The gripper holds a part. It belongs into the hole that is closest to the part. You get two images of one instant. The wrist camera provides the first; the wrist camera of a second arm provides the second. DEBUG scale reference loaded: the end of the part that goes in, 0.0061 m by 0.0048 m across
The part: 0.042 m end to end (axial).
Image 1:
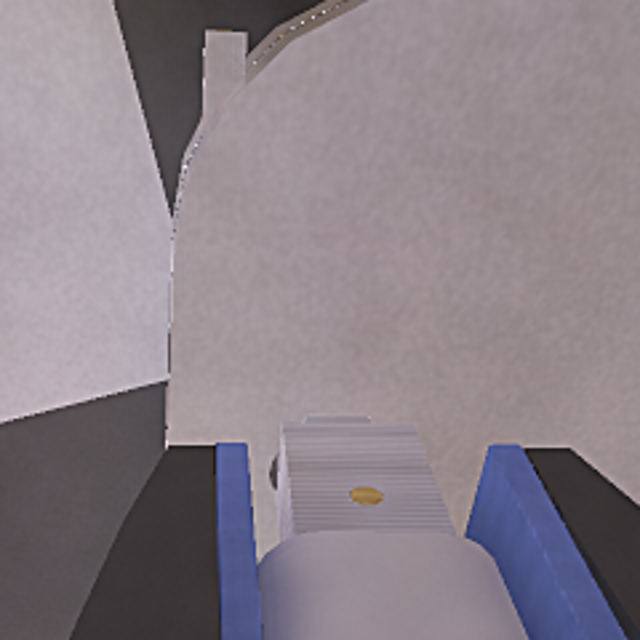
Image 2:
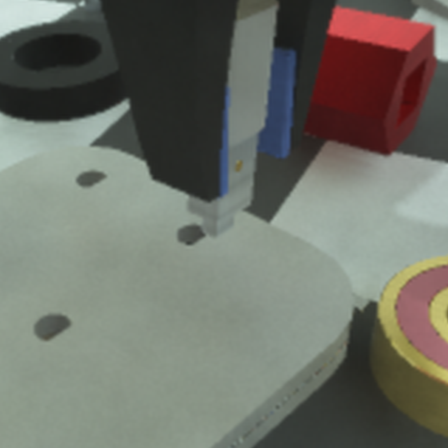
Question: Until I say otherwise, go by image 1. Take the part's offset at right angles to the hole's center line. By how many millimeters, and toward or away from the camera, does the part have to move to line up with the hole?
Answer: 6.3 mm away from the camera.

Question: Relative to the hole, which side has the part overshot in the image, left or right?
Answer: Right

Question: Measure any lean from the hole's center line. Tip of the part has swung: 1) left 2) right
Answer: 2

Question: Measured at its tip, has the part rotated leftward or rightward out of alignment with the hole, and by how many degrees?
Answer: Rightward, 3°

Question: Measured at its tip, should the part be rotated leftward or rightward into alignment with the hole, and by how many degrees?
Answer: Leftward, 3°
